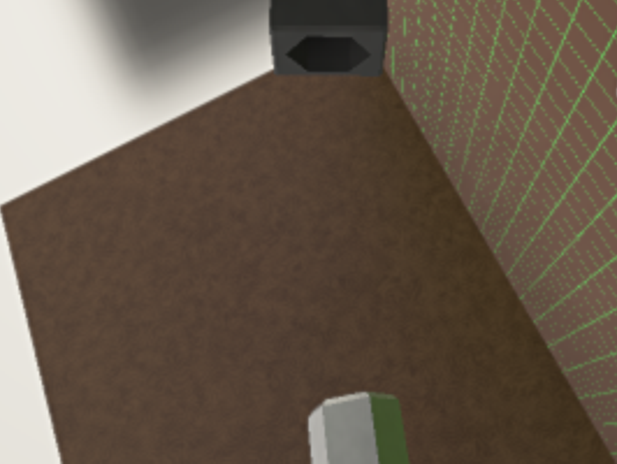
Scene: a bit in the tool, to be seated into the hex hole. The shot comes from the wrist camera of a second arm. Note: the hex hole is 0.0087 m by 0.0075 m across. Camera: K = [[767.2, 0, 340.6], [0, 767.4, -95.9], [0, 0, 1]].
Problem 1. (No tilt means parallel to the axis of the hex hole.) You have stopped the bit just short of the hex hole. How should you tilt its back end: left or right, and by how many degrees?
Left, 7.6°

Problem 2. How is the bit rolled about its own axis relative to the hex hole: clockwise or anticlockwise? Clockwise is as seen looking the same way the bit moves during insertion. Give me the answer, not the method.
anticlockwise

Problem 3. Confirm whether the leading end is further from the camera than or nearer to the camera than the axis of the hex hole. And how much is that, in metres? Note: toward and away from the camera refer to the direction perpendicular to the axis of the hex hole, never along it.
0.011 m further

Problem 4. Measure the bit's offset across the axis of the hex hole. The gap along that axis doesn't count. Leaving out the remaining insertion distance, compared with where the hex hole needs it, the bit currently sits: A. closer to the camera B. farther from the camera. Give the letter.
B

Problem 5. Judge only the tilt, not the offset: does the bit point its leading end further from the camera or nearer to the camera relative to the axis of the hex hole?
further

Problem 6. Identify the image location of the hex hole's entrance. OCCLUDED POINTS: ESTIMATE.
(328, 54)

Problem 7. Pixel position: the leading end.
(352, 402)

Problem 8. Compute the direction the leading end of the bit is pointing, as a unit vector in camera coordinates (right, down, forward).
[-0.13, -0.71, 0.69]

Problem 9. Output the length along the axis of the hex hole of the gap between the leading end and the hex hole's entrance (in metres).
0.028

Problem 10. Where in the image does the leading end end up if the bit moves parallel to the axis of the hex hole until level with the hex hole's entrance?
(349, 102)
